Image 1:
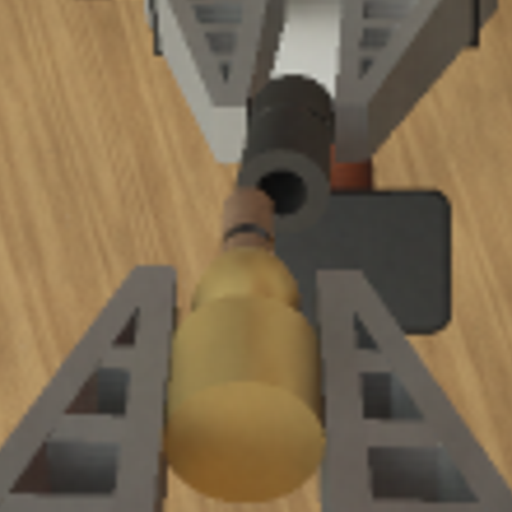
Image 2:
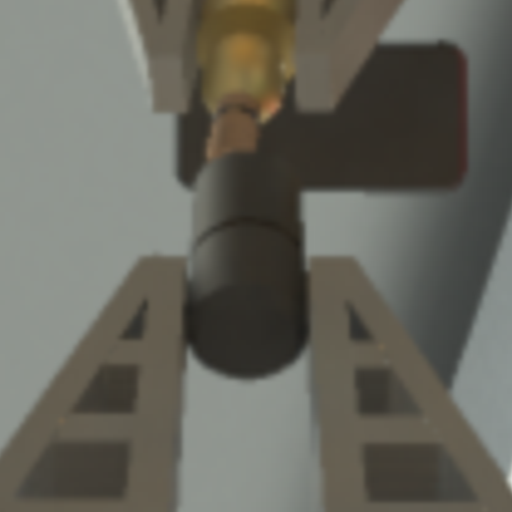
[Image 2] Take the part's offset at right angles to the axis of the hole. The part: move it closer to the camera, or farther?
Closer
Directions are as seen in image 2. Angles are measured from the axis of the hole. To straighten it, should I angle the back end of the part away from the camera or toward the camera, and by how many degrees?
Away from the camera, 4 degrees
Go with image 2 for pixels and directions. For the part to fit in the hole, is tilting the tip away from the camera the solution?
No
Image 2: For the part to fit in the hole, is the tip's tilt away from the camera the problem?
Yes
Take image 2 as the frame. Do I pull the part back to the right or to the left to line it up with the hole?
right
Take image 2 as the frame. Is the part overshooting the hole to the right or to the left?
left
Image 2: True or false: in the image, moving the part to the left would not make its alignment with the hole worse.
False
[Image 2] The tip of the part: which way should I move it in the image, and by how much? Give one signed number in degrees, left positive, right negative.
-5°
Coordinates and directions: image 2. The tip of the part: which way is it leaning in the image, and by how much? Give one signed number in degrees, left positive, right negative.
5°
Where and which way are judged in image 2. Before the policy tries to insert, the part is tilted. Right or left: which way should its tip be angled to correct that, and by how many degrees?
Right, 5 degrees
